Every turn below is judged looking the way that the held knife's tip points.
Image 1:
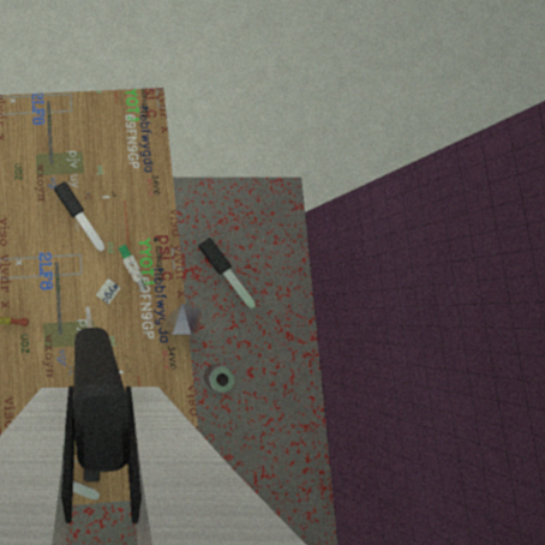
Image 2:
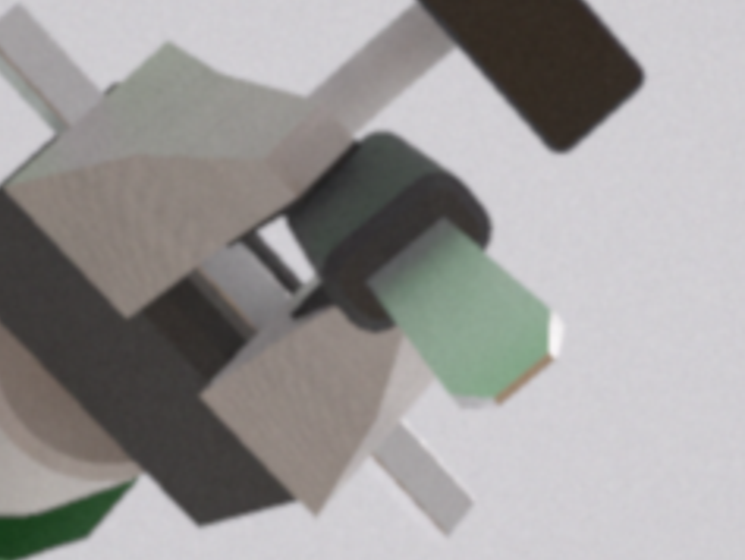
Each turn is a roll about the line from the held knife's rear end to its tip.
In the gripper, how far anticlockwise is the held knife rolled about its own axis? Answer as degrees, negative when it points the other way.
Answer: 2
